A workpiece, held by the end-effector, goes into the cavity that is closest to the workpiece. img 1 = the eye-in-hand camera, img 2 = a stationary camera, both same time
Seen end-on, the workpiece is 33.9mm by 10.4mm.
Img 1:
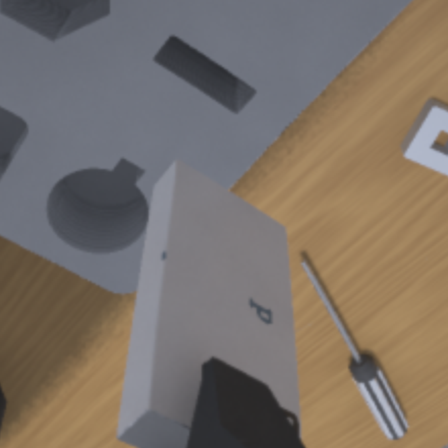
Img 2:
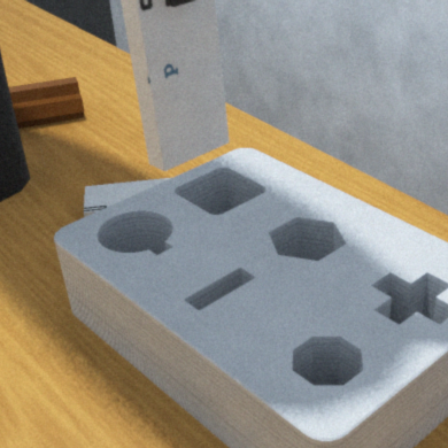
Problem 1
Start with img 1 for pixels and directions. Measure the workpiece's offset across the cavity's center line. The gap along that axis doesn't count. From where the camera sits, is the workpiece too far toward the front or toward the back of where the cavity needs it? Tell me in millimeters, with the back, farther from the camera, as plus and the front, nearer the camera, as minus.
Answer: +6.4 mm

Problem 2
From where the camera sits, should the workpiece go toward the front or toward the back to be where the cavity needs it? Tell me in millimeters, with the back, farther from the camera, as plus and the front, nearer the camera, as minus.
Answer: -6.4 mm

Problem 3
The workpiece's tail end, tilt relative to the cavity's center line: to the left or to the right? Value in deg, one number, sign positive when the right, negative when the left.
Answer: -2

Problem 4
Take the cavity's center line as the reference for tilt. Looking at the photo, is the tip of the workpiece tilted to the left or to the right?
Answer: To the right.

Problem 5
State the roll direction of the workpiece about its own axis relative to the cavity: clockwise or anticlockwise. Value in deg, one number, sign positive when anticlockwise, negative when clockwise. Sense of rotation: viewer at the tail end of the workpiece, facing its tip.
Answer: 0

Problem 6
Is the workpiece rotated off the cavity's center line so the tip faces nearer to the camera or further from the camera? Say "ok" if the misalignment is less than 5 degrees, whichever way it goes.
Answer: ok
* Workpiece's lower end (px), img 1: (221, 207)
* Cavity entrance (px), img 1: (205, 75)
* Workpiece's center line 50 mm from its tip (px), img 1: (217, 354)
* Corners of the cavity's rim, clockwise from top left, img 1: (171, 33), (258, 91), (237, 115), (151, 59)
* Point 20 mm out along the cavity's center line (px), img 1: (205, 98)
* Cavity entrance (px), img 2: (220, 288)
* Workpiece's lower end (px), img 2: (190, 153)
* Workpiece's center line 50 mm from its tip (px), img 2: (173, 28)
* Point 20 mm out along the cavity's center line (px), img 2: (217, 253)
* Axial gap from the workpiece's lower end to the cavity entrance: 72.4 mm
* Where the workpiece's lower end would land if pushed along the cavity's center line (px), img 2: (204, 292)
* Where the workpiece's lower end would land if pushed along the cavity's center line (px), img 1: (218, 92)

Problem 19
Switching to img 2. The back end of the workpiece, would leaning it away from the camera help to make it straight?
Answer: No
